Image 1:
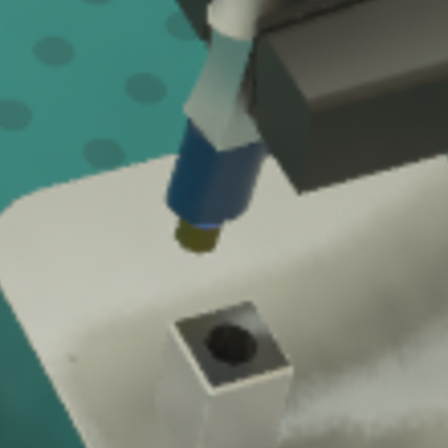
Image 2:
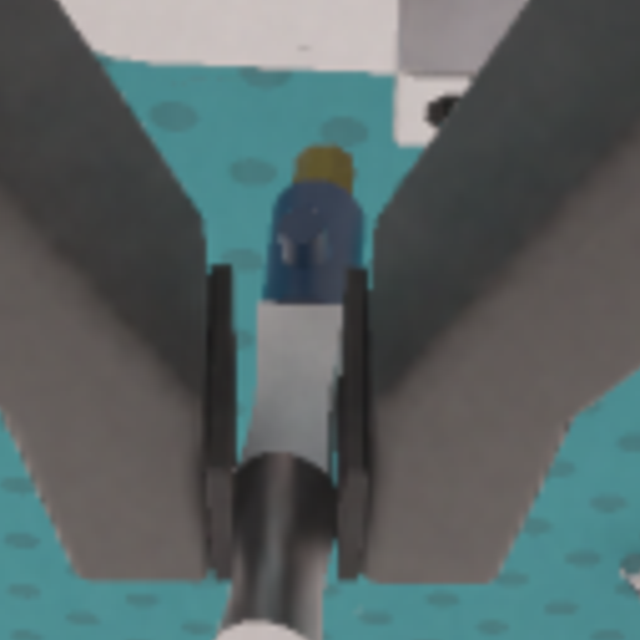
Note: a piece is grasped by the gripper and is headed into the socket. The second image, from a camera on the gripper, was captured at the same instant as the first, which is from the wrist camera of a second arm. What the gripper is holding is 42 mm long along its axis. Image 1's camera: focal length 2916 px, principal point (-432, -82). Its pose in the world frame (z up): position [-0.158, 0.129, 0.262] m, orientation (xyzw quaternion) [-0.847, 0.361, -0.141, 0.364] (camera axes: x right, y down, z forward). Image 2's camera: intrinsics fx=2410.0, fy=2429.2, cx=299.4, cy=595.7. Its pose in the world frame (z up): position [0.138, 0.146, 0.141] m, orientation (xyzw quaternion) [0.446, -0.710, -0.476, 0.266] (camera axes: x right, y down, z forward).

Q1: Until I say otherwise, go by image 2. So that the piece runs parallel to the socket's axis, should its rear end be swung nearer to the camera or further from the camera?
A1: further
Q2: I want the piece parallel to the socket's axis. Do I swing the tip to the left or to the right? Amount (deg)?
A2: 2.5° left
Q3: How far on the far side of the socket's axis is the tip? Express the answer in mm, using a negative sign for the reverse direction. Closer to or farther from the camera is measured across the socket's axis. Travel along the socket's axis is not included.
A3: -0.4
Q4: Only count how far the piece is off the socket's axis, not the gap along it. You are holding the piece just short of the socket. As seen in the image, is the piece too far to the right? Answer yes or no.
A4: No
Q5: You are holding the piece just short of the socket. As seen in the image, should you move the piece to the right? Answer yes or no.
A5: Yes
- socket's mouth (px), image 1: (231, 344)
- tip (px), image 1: (195, 238)
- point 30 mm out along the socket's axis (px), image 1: (277, 135)
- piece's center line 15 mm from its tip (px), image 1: (230, 126)
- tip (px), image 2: (325, 162)
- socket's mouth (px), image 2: (457, 114)
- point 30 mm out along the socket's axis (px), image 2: (449, 484)
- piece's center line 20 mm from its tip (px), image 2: (300, 388)
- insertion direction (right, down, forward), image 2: [0.05, -0.91, 0.41]
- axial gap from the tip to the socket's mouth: 4.8 mm
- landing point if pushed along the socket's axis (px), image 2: (328, 106)
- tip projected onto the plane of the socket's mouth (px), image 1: (189, 270)
